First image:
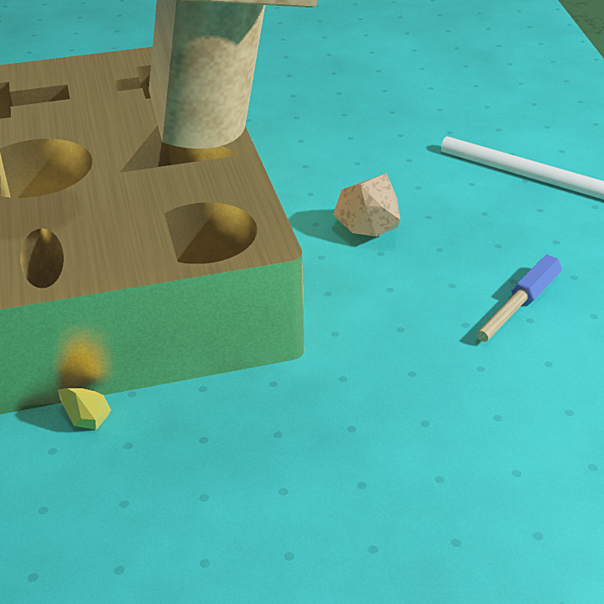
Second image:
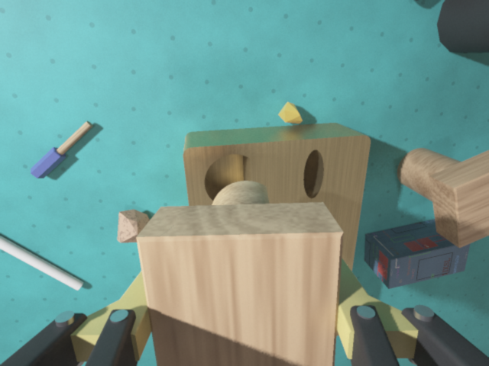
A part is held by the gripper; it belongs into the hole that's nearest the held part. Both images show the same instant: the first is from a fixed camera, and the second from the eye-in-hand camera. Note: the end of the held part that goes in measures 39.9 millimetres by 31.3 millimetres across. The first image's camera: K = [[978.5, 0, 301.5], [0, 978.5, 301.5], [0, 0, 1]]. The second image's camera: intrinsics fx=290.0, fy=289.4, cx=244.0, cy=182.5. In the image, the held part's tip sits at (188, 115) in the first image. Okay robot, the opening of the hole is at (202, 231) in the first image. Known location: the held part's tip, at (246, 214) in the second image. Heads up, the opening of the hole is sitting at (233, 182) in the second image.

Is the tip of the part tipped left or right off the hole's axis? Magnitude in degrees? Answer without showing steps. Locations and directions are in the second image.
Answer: Right, 8°

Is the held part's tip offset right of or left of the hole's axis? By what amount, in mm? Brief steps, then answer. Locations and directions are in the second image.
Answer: Tip at (246, 214), hole at (233, 182)
Gap along the axis ≈ 48.5 mm
Pushed straight in, it lands at (235, 182)
Its miss has a component of 1.5 px right
Scale that way ≈ 1.41 px/mm
Offset = 1.5 / 1.41 = 1.1 mm
=> Right, 1.1 mm

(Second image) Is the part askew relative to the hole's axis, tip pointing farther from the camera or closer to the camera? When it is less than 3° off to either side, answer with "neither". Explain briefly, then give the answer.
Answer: Tip at (246, 214)
50 mm back along its center line: (244, 265)
If it were straight, that would be at (266, 275)
The difference has a component of 14.8 px closer to the camera
At about 1.98 px/mm, that's 14.8 / 1.98 = 7.5 mm
Its tail end leans asin(7.5 / 50) = 9° that way, so its tip points farther from the camera
=> Farther

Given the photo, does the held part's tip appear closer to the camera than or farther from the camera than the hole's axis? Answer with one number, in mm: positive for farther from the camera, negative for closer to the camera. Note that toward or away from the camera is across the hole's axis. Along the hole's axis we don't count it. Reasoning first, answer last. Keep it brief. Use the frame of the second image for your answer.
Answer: The second image: tip at (246, 214), hole at (233, 182)
The first image: tip at (188, 115), hole at (202, 231)
Let g be the gap along the axis, d the offset away from the second image's camera, and s the offset to the right in the second image
s ≈ 1.1 mm
In the second image it looks 19.7 mm out along the axis: 0.4 g + 0.92 d - 0.01 s = 19.7
In the first image it looks 40.3 mm out along the axis: 0.83 g + 0.52 d - 0.2 s = 40.3
Solving: g = 48.6 mm, d = 0.3 mm
=> 0.3
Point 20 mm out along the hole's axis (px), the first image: (198, 186)
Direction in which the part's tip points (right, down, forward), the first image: [-0.18, 0.73, 0.66]
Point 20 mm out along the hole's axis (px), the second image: (237, 193)
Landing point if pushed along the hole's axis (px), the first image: (199, 232)
